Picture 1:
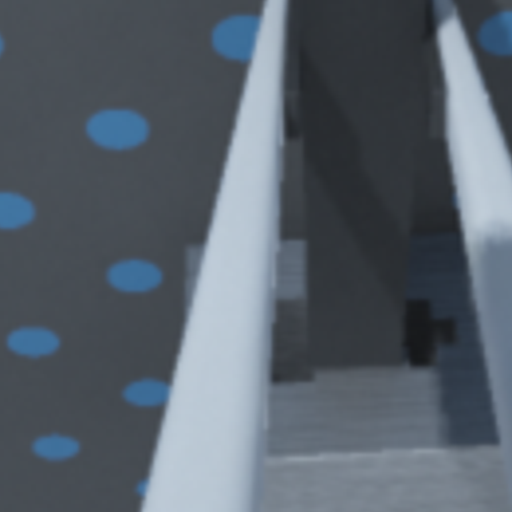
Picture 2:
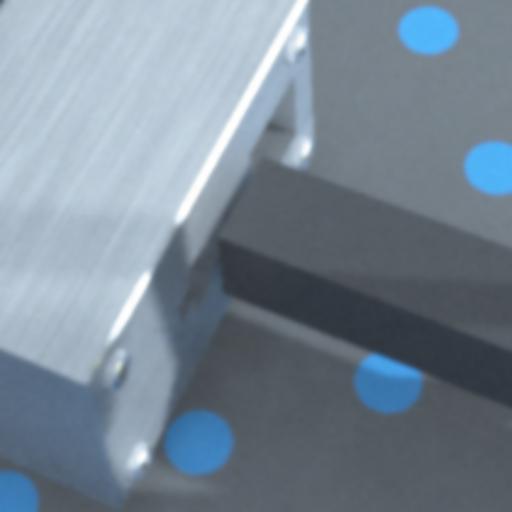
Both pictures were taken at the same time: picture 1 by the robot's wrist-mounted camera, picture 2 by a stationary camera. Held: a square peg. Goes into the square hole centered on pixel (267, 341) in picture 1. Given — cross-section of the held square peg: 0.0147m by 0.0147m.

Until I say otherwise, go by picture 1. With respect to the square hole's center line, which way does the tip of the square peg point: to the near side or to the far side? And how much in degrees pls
0°

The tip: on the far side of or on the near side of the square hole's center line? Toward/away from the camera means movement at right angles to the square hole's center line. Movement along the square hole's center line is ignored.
Far side

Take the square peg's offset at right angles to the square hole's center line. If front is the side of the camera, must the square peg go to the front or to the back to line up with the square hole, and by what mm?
To the front, 1.2 mm.

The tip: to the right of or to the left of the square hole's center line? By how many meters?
Right, 0.0139 m

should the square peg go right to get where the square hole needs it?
no

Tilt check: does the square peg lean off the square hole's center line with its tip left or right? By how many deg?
0°
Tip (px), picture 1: [353, 326]
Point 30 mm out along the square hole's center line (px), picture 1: [261, 229]
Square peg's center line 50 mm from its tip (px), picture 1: [358, 123]
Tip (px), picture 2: [243, 225]
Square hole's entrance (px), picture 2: [274, 143]
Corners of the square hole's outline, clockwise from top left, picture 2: [293, 74], [296, 132], [254, 210], [249, 154]
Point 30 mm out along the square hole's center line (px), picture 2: [469, 214]
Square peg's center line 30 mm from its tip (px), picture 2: [442, 302]
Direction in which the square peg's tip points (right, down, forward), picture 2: [-0.89, -0.31, 0.32]
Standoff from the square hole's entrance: 0.0015 m
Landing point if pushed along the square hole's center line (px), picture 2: [233, 221]
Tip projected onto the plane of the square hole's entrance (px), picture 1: [353, 331]
